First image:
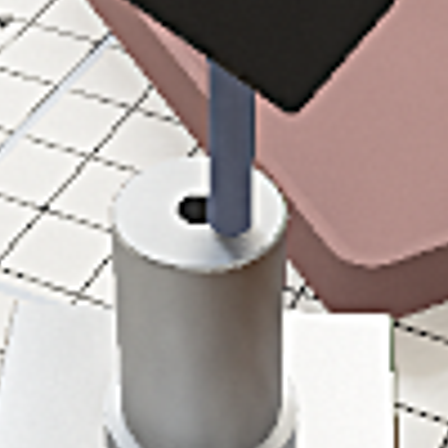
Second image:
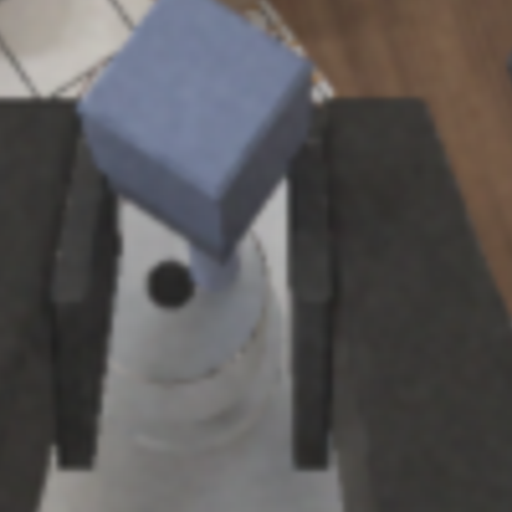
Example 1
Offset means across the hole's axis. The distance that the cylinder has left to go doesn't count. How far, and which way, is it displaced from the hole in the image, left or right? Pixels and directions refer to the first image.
3.3 mm right

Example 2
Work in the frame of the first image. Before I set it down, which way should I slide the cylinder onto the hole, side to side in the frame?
Left

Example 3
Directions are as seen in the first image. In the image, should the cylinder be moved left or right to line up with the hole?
Left

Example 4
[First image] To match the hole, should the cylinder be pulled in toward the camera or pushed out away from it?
Pushed out
